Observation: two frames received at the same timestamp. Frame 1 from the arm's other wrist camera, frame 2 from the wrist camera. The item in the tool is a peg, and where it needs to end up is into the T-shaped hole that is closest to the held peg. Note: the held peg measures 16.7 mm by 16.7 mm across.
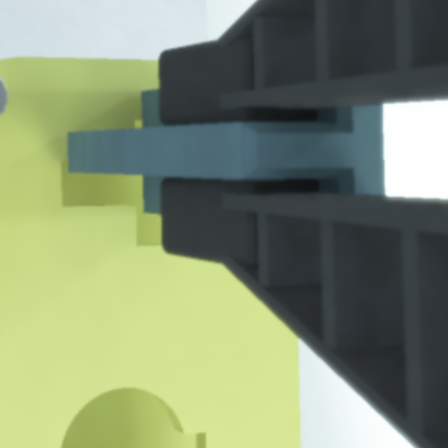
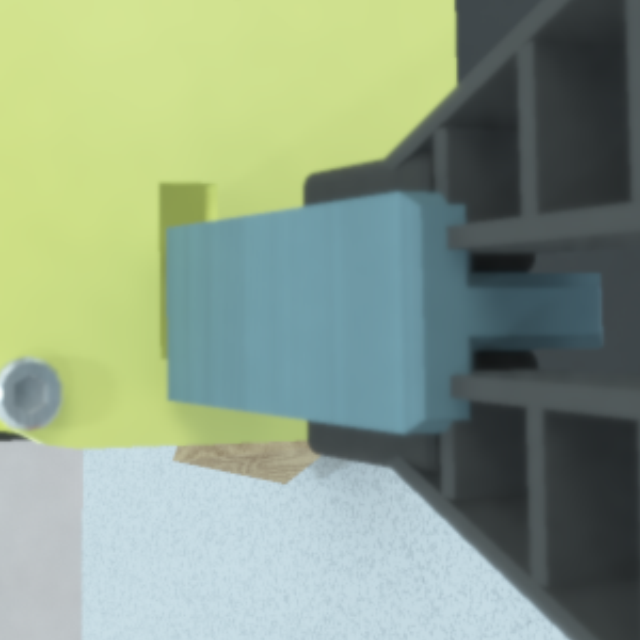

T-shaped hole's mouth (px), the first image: (120, 183)
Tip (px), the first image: (120, 151)
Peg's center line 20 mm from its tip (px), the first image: (195, 151)
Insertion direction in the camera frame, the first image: [-0.32, 0.06, 0.95]
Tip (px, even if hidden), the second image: (240, 313)
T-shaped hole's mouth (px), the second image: (240, 270)
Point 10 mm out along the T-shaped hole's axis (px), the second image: (286, 267)
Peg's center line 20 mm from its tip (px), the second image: (341, 312)
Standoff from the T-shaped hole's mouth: 0.2 mm
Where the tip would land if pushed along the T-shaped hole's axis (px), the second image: (239, 313)
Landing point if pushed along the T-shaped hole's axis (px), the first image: (120, 151)
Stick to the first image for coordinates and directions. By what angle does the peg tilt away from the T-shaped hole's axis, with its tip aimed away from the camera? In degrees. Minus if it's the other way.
0
